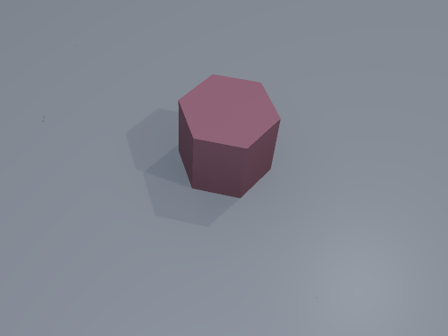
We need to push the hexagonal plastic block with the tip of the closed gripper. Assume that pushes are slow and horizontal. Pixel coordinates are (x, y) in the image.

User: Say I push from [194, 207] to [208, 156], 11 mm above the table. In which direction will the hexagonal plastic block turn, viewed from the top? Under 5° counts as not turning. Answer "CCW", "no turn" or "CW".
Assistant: CW
